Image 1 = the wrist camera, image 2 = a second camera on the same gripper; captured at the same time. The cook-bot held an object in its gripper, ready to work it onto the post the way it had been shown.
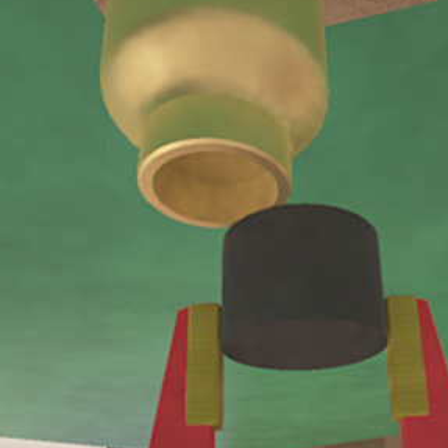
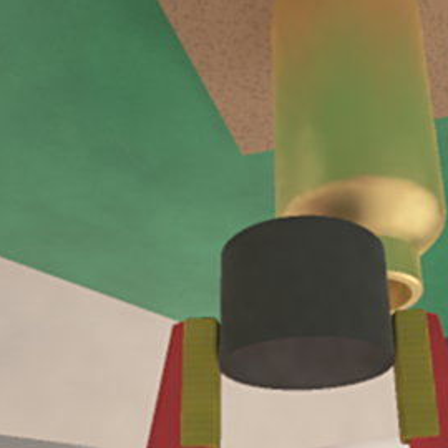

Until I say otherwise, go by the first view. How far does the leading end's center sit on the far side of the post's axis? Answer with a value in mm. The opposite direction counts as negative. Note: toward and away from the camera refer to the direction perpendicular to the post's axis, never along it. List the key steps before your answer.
The first view: leading end at [300, 245], post at [216, 191]
The second view: leading end at [303, 259], post at [366, 298]
Let g be the gap along the axis, d the offset away from the first view's camera, and s the offset to the right in the first view
s ≈ 16.4 mm
In the first view it looks 10.4 mm out along the axis: 0.83 g + 0.55 d - 0.05 s = 10.4
In the second view it looks -9.1 mm out along the axis: 0.91 g - 0.4 d - 0.08 s = -9.1
Solving: g = 0.2 mm, d = 20.0 mm
=> 20.0

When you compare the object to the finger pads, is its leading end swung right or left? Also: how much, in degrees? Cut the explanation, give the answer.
0 degrees

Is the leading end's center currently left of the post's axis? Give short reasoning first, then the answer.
Leading end at [300, 245], post at [216, 191]
Gap along the axis ≈ 0.2 mm
Pushed straight on, it lands at [300, 244]
Its miss has a component of 82.7 px right
Scale that way ≈ 5.05 px/mm
Offset = 82.7 / 5.05 = 16.4 mm
=> No

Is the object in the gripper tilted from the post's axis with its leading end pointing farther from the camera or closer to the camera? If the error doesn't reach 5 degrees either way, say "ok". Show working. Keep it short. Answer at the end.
Leading end at [300, 245]
20 mm back along its center line: [304, 332]
If it were straight, that would be at [304, 332]
The difference has a component of 0.0 px closer to the camera
At about 1.66 px/mm, that's 0.0 / 1.66 = 0.0 mm
Its back end leans asin(0.0 / 20) = 0° that way
=> ok
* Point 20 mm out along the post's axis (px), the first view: [214, 292]
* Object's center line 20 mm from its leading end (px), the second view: [306, 350]
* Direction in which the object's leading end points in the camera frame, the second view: [-0.04, -0.94, 0.33]
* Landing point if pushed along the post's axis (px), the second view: [303, 258]
